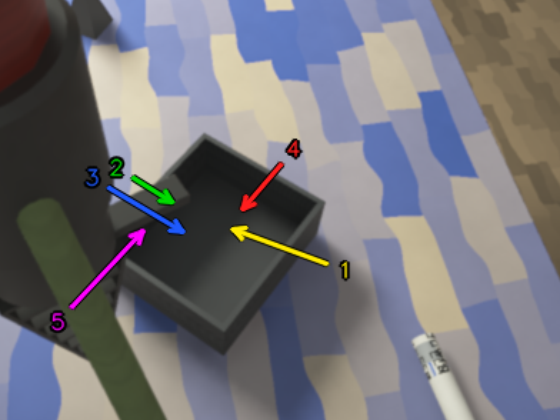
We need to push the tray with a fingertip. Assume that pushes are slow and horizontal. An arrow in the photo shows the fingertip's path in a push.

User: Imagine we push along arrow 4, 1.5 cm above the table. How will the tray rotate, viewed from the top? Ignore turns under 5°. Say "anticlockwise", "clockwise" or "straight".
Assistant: straight
